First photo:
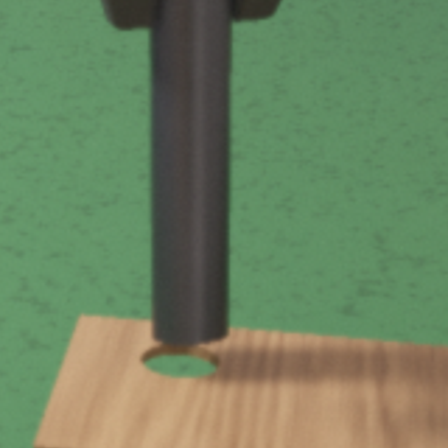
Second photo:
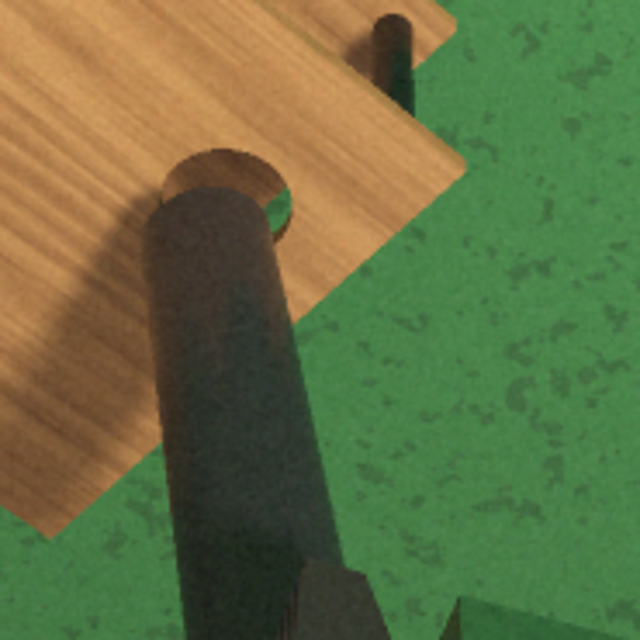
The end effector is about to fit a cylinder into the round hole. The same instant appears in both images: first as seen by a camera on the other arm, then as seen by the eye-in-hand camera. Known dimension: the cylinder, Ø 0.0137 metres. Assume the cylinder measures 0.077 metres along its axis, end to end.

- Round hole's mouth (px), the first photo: (180, 360)
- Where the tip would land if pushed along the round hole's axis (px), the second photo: (210, 208)
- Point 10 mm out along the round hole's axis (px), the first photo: (185, 309)
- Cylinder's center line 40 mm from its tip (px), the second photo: (257, 549)
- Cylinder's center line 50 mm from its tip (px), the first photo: (190, 44)

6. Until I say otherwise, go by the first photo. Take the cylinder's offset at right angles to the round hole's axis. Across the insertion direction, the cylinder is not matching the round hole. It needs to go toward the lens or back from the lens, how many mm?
Back from the lens, 1 mm.

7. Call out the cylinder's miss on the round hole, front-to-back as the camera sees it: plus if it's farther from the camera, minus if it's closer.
-1 mm
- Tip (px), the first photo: (190, 336)
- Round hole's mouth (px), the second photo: (225, 206)
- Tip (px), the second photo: (205, 240)
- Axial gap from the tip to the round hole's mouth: 5 mm
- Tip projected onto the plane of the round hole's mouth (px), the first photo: (187, 363)

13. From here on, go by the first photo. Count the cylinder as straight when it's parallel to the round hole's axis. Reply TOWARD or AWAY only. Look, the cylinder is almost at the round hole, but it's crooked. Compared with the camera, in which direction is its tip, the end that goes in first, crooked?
TOWARD

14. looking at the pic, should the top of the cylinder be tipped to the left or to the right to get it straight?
right

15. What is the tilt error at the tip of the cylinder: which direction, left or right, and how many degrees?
Right, 5°

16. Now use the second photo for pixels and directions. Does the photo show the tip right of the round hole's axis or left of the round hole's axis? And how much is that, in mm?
Left, 2 mm

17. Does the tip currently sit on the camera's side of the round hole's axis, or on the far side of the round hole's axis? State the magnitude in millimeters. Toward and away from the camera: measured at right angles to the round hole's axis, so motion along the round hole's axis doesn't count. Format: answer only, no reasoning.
Far side, 1 mm
